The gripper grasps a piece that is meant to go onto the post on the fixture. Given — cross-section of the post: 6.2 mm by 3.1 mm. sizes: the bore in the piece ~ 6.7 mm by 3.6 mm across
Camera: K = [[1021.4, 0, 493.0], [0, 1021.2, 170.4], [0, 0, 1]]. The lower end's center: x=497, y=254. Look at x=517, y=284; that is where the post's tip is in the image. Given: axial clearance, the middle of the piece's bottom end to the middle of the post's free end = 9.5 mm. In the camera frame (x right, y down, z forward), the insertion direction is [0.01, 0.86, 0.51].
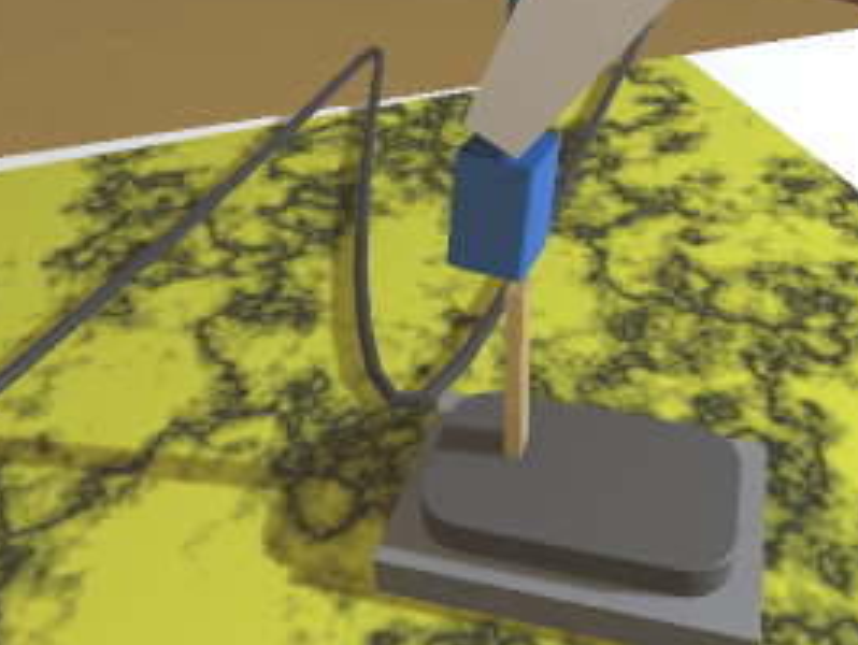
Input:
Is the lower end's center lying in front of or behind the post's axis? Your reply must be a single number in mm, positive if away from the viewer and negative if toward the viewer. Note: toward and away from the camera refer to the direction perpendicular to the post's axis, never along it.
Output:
-4.5

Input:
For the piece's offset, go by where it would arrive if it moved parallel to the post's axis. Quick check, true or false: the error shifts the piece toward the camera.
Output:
True

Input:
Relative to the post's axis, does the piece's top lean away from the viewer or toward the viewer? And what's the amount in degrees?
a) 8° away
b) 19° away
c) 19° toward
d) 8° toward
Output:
a

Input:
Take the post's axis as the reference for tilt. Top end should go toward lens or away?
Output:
toward

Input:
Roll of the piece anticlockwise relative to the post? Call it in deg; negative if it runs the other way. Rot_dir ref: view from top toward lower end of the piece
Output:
-4

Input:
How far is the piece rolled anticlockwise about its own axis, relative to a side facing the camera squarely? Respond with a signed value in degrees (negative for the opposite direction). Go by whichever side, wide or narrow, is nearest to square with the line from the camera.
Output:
-15

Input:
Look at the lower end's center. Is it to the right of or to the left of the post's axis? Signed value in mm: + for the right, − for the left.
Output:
-3.2

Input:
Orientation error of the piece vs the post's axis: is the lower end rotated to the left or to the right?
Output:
left

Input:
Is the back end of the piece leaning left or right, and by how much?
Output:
Right, 6°
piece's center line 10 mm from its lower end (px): x=503, y=199
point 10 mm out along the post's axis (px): x=517, y=236
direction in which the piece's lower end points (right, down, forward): [-0.10, 0.92, 0.38]
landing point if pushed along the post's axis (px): x=498, y=300
